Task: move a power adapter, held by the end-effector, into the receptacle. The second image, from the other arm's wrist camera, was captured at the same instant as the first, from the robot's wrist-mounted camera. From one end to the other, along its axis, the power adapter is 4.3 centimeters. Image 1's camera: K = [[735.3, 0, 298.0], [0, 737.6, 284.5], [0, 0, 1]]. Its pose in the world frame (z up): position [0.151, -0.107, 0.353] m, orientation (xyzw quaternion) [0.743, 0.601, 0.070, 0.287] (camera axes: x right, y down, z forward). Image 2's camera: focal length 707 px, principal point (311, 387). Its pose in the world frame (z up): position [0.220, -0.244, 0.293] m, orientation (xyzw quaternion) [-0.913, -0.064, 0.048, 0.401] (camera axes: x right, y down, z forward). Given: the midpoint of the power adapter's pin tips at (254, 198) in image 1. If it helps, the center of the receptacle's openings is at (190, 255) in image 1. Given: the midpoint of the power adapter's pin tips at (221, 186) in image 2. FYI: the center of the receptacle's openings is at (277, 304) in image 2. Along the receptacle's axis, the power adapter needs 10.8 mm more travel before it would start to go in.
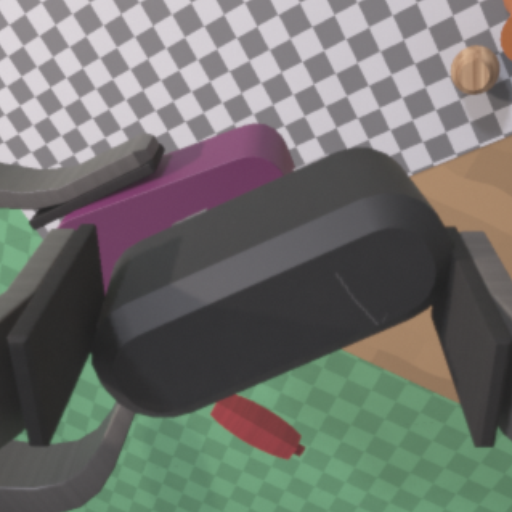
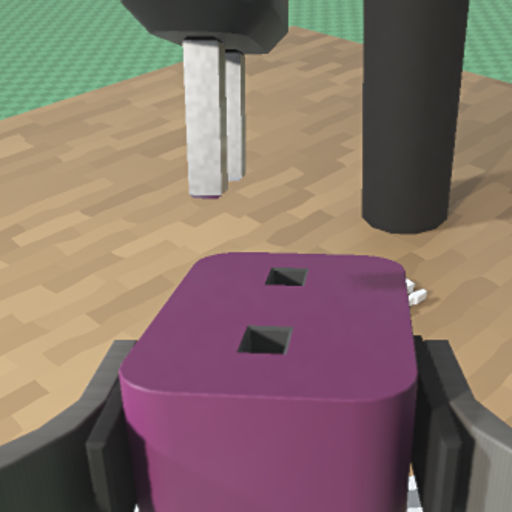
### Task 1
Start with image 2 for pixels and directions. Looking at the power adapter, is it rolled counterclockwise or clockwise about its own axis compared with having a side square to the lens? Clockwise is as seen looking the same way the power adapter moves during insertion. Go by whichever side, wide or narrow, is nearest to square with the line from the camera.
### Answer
clockwise
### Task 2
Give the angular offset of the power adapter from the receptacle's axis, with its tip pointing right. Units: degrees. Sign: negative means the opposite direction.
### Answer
-2
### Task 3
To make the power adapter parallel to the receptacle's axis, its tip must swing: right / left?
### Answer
right
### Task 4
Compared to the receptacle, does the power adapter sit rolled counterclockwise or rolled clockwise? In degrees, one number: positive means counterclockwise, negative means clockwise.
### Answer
+3
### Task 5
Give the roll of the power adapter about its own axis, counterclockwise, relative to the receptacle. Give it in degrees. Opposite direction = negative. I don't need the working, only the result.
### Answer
+3
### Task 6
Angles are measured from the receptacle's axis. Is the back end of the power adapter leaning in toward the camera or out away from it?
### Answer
away
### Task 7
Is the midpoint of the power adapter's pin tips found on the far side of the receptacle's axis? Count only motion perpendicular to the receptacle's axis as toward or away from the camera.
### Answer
yes
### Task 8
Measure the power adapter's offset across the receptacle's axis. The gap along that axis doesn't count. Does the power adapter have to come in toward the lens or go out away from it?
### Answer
in
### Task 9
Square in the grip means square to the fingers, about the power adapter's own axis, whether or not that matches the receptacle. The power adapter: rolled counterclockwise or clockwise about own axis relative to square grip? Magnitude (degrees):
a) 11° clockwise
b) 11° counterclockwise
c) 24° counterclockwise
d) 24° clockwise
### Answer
c
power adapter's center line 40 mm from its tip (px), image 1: (271, 313)
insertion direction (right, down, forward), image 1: [-0.01, -0.46, 0.89]
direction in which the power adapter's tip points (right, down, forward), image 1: [-0.10, -0.44, 0.89]
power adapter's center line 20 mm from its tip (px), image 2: (217, 29)
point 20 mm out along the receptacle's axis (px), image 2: (274, 138)
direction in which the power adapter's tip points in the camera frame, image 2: [-0.02, 0.93, 0.38]
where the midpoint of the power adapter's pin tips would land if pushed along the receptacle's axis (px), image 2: (225, 260)
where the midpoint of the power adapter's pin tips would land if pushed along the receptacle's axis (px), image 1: (257, 176)
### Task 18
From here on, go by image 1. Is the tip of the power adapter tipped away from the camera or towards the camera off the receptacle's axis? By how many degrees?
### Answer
away, 3°
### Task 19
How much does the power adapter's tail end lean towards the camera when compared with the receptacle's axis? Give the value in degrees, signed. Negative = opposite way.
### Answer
+3
